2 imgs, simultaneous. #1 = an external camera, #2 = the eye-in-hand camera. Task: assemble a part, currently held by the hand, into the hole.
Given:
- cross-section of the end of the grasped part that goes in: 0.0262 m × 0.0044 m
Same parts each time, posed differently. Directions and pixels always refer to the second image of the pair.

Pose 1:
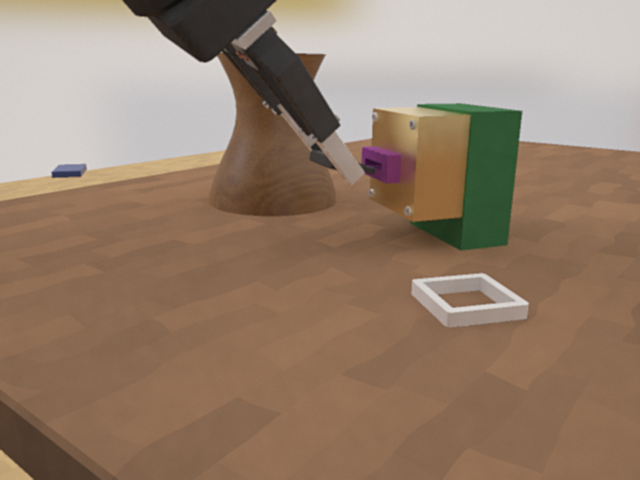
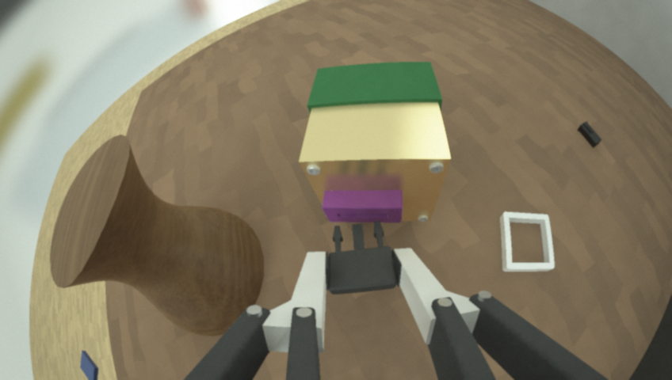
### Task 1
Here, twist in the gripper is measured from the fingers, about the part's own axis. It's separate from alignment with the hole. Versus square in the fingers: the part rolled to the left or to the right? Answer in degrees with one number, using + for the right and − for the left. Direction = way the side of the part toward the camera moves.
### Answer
-8
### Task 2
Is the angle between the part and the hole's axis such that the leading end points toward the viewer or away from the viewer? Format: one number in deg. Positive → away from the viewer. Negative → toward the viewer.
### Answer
15
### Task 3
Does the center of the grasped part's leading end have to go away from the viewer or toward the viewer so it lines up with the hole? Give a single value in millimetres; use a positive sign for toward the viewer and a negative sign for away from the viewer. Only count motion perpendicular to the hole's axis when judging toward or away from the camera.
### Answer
3.0
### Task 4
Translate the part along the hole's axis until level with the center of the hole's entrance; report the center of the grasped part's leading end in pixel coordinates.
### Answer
(357, 217)
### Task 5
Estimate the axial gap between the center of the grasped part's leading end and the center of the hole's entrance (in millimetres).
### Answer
4.6

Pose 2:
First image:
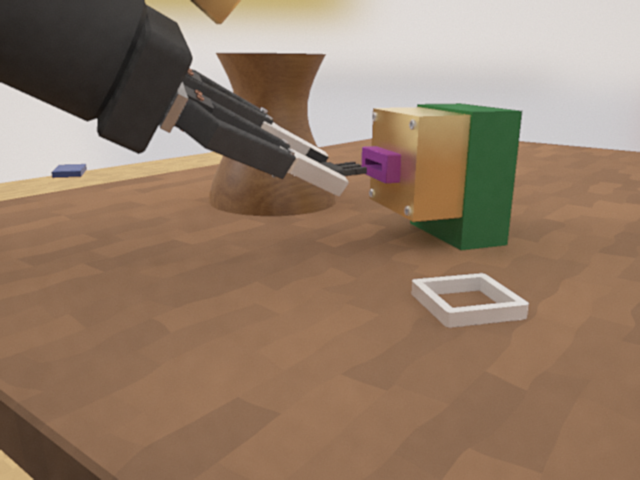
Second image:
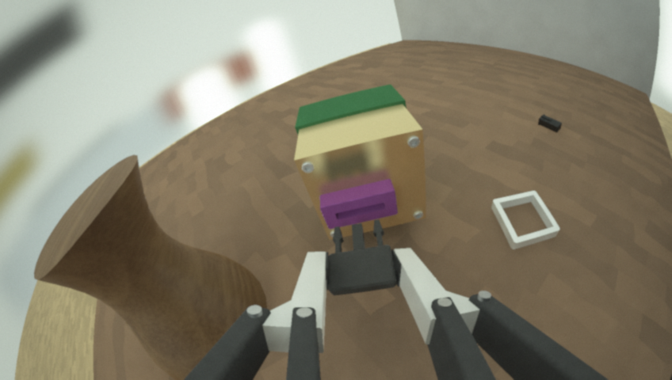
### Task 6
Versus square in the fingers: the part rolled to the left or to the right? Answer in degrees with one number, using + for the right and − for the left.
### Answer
-14
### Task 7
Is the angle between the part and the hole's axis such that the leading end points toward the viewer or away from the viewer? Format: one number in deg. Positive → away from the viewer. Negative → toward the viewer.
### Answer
-5
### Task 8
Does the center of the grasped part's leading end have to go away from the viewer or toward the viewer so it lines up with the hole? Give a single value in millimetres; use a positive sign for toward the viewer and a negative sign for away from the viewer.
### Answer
2.2
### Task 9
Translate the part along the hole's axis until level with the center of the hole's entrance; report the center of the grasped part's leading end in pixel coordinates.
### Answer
(355, 215)
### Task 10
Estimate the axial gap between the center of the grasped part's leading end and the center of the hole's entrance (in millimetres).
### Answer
7.9

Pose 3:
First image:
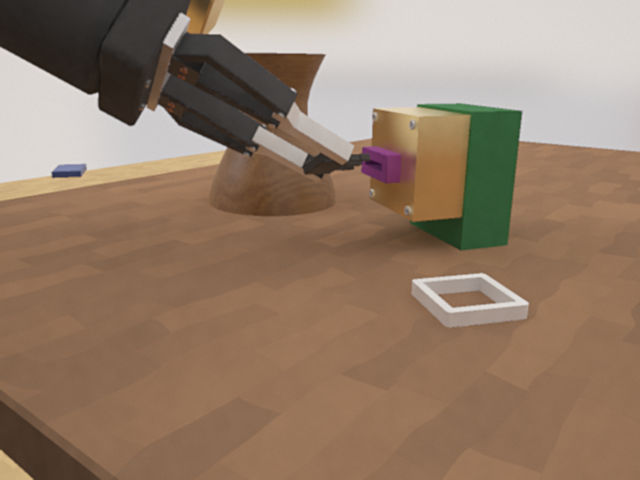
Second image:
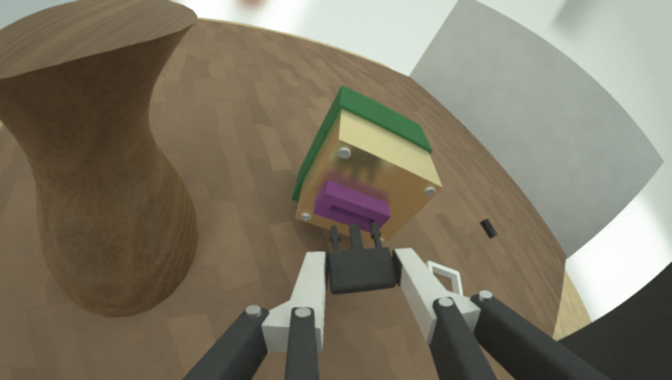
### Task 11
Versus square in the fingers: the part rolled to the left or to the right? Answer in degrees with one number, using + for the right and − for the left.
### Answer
0
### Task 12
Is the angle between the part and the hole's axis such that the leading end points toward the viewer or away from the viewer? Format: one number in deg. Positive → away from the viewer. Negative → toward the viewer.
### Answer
-1
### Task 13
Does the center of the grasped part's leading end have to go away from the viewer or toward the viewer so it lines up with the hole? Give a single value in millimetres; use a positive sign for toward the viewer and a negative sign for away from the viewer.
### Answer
-1.9
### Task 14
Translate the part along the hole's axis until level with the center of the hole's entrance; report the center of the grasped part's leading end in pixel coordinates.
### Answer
(353, 213)
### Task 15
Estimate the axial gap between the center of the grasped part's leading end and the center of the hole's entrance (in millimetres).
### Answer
9.3

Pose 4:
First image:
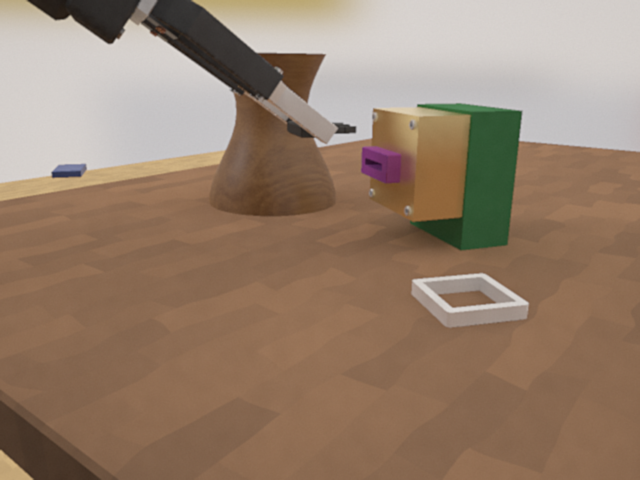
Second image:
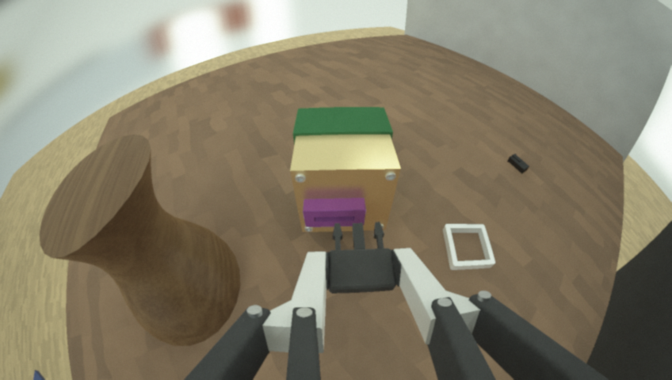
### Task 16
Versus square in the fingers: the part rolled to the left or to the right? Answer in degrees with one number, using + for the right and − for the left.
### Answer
0
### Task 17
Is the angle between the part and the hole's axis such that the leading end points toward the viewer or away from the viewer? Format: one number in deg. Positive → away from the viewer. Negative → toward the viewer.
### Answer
0
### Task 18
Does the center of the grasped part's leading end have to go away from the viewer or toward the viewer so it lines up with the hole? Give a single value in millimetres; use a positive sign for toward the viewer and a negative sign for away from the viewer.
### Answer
-25.6
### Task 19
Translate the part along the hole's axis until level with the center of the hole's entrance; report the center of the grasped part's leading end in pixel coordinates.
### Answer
(354, 191)
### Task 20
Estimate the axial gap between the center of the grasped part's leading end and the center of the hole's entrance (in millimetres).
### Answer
23.3
